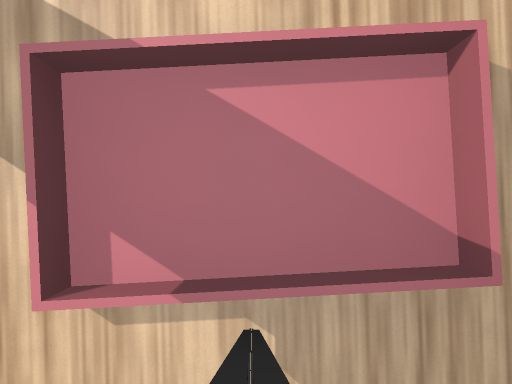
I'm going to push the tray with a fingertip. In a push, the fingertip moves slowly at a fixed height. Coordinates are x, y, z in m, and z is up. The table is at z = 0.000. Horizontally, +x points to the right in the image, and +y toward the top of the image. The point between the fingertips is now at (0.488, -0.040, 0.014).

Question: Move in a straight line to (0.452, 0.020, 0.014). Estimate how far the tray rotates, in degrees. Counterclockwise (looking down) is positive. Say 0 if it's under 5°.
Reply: -23

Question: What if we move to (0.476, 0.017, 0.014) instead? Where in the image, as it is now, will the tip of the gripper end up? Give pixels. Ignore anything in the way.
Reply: (225, 216)

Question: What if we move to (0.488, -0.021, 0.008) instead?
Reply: (251, 296)
